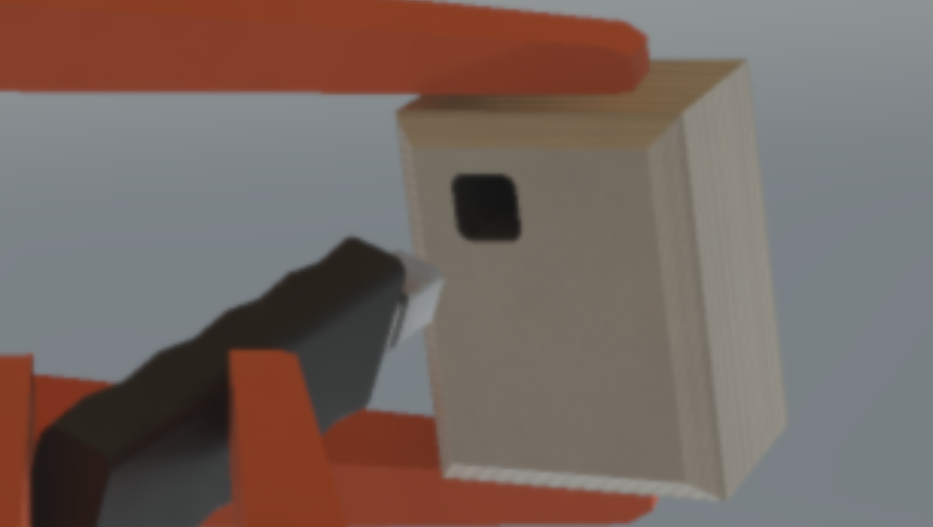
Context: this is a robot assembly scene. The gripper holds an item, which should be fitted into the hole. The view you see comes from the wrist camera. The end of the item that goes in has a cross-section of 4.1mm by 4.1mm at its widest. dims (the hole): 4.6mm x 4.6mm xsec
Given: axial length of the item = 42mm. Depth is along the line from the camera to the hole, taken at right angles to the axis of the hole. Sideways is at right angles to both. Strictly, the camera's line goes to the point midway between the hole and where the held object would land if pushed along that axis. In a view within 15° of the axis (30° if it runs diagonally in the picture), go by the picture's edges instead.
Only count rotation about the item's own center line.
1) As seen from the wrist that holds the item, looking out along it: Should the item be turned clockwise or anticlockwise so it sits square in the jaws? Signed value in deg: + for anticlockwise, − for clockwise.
+16
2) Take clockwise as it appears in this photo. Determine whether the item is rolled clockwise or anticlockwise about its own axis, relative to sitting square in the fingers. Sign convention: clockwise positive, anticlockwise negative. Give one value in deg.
+16
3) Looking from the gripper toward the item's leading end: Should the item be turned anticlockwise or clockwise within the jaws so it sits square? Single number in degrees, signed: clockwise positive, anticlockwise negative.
-16
